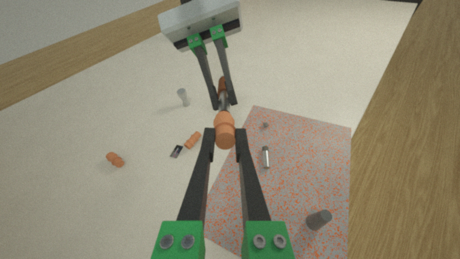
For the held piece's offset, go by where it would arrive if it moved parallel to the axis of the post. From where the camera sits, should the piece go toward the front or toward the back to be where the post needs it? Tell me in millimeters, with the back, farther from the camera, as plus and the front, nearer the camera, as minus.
+2.3 mm
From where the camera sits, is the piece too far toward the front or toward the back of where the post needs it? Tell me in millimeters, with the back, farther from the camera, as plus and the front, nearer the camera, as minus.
-2.3 mm
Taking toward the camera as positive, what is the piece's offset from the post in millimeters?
2.3 mm
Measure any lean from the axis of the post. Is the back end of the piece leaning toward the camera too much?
Yes
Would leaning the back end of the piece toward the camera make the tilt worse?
Yes
